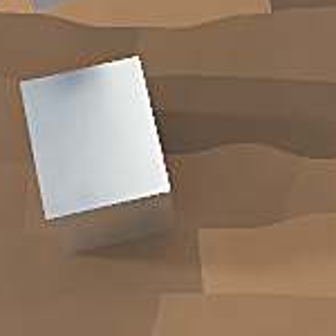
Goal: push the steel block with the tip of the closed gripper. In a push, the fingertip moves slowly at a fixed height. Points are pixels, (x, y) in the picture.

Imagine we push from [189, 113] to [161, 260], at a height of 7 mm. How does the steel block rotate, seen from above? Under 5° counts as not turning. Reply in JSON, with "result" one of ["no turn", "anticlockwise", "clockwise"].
{"result": "clockwise"}

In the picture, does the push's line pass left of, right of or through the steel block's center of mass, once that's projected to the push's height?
Right of it
